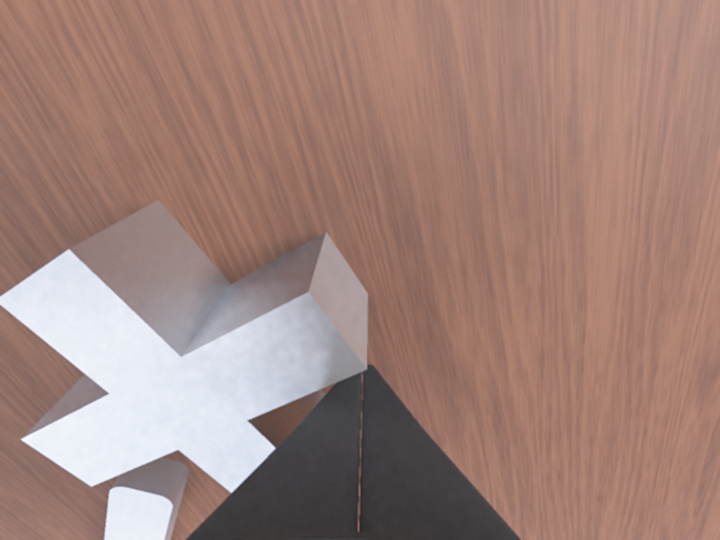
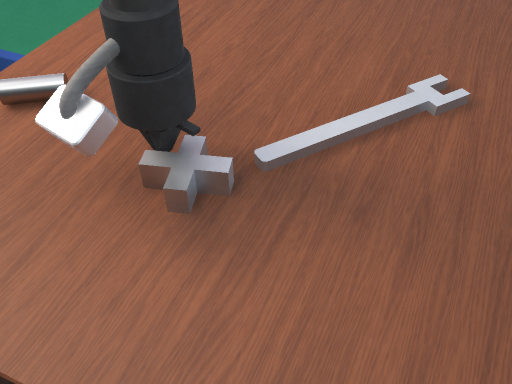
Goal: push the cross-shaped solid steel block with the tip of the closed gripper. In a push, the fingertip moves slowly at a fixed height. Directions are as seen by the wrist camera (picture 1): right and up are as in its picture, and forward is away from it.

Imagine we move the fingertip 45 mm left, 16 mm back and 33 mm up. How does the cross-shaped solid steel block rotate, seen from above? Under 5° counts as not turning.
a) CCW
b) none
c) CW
a

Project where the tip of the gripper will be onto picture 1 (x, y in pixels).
(178, 270)

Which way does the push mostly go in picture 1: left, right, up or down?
left

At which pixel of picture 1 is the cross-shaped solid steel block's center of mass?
(206, 361)
